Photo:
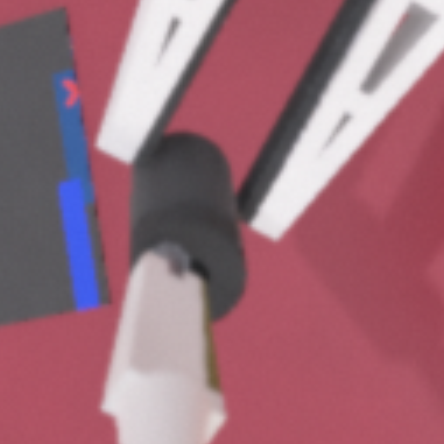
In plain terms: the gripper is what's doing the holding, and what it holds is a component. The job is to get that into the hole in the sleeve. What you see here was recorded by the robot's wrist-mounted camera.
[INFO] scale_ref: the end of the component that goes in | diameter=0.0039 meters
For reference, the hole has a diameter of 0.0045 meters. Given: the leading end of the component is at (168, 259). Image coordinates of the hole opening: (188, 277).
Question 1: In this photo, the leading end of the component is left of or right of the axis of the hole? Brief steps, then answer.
Tip at (168, 259), hole at (188, 277)
Gap along the axis ≈ 0.6 mm
Pushed straight in, it lands at (168, 257)
Its miss has a component of 19.1 px left
Scale that way ≈ 9.41 px/mm
Offset = 19.1 / 9.41 = 2.0 mm
Final answer: Left

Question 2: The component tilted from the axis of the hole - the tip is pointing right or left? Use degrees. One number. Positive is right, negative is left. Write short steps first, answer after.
Tip at (168, 259)
30 mm back along its center line: (164, 402)
If it were straight, that would be at (174, 393)
The difference has a component of 10.5 px left
At about 11.37 px/mm, that's 10.5 / 11.37 = 0.9 mm
Its tail end leans asin(0.9 / 30) = 2° that way, so its tip points right
Final answer: 2

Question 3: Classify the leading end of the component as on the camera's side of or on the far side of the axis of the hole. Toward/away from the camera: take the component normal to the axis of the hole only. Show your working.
Tip at (168, 259), hole at (188, 277)
Gap along the axis ≈ 0.6 mm
Pushed straight in, it lands at (168, 257)
Its miss has a component of 21.2 px towards the camera
Scale that way ≈ 8.54 px/mm
Offset = 21.2 / 8.54 = 2.5 mm
Final answer: Camera's side
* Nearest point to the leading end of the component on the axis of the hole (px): (188, 279)
